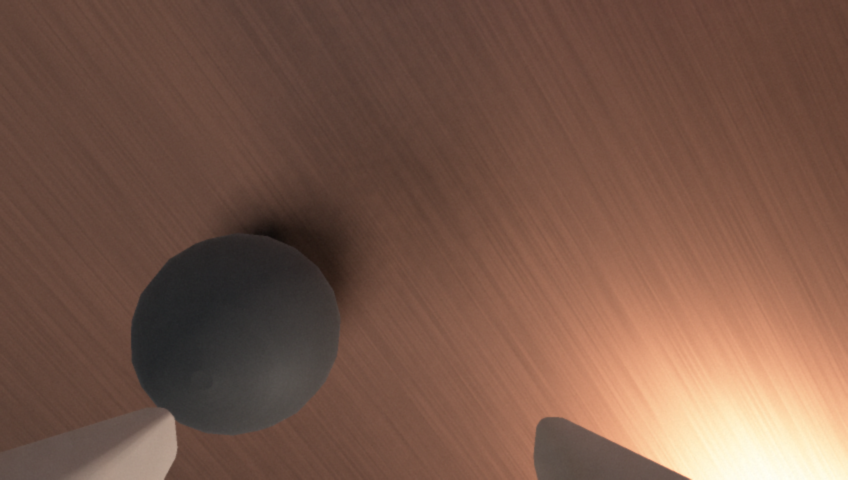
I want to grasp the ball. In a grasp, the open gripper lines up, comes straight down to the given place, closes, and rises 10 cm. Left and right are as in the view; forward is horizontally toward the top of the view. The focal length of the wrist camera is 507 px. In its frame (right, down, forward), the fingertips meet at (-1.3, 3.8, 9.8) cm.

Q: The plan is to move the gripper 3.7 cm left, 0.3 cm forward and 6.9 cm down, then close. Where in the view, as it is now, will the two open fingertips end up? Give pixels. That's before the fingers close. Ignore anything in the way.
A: (159, 294) and (374, 300)

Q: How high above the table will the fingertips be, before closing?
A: 0.8 cm

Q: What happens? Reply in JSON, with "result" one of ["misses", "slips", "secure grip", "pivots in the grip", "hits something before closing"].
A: {"result": "secure grip"}

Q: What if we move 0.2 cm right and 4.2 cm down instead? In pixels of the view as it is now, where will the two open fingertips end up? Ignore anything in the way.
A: (256, 338) and (509, 344)
